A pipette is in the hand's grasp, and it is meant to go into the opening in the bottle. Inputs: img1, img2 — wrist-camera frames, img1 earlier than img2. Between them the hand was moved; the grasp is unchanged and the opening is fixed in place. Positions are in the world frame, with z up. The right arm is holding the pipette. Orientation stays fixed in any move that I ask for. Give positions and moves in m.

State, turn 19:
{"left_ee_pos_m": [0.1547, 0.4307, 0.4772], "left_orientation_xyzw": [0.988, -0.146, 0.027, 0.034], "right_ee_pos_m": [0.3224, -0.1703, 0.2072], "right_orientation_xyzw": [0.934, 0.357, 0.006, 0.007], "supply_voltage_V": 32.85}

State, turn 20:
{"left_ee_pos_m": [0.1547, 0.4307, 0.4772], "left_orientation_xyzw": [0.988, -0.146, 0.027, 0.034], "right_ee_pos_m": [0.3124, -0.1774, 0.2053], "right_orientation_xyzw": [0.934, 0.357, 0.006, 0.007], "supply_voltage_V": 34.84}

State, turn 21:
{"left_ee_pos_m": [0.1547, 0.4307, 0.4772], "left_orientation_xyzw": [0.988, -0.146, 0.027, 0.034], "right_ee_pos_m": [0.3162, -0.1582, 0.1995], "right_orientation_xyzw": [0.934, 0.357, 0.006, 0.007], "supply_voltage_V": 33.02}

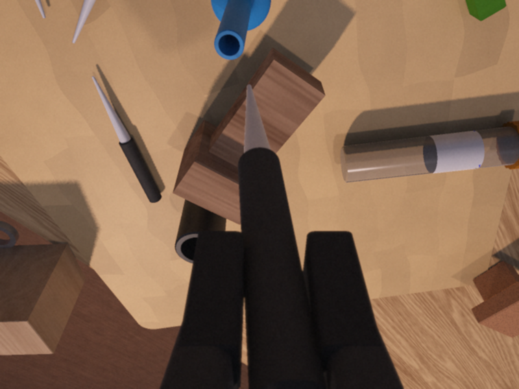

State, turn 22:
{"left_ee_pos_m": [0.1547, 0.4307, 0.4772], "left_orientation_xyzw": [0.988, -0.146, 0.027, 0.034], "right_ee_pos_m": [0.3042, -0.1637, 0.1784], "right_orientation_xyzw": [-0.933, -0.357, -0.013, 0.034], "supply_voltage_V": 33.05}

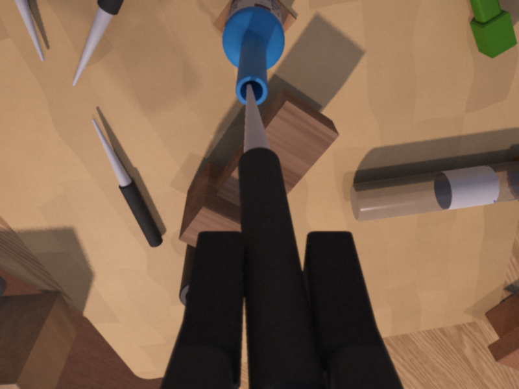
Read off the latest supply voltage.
33.05 V
